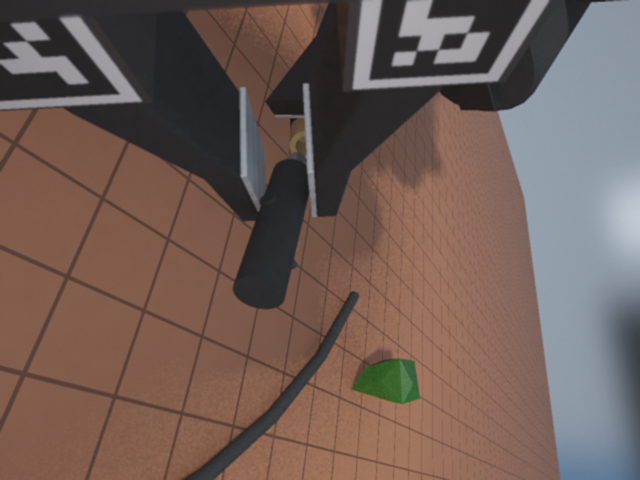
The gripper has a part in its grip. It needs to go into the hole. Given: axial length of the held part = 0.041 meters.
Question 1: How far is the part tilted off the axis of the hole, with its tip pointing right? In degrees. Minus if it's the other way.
+9.9
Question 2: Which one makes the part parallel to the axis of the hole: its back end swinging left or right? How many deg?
Right, 9.9°
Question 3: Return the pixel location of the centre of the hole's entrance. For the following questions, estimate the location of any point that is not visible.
(307, 146)
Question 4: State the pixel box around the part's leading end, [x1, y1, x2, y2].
[286, 151, 307, 169]
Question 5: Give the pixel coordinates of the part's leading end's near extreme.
(296, 151)
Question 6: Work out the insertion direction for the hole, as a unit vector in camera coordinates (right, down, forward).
[-0.04, -0.71, 0.71]
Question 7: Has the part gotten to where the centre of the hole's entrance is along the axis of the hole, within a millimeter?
No
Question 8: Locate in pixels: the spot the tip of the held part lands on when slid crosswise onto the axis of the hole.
(307, 160)
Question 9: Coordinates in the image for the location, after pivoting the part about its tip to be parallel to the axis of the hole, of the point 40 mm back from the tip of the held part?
(297, 289)
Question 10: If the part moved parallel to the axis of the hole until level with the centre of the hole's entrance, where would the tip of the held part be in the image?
(296, 146)
